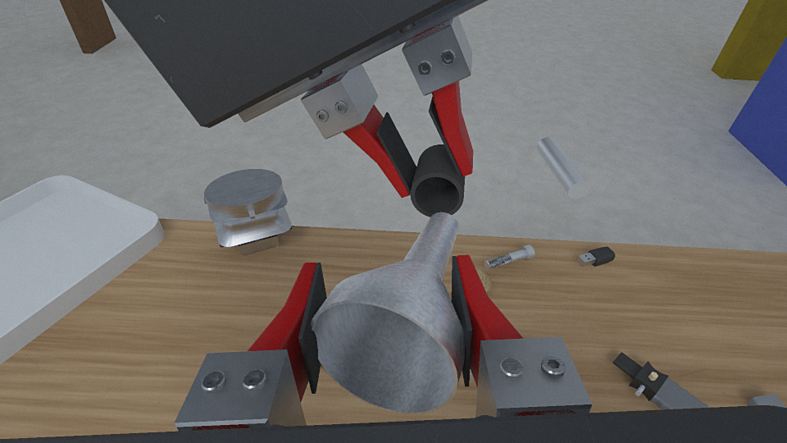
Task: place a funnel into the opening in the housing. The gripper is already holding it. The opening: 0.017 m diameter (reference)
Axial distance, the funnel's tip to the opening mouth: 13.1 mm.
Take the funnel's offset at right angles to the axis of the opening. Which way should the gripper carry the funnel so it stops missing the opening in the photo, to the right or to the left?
It should carry it to the left.

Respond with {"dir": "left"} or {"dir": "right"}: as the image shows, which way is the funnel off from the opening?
{"dir": "right"}

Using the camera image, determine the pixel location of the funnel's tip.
(443, 225)

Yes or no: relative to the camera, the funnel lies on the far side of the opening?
Yes

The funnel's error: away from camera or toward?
Away from the camera.

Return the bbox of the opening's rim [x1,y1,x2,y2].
[414, 177, 459, 214]

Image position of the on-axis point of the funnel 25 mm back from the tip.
(423, 267)

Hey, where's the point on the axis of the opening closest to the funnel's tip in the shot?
(433, 215)

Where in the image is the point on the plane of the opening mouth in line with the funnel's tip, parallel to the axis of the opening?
(446, 205)

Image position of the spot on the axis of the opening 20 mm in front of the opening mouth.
(432, 227)

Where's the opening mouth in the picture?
(436, 196)

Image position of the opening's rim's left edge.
(414, 193)

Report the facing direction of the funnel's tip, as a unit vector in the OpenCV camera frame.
[0.33, -0.51, 0.79]

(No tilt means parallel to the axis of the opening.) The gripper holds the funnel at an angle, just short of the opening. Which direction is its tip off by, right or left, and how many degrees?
Right, 11 degrees

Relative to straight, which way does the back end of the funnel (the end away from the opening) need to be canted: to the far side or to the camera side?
Far side

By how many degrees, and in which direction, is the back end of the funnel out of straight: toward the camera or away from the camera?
2°, toward the camera
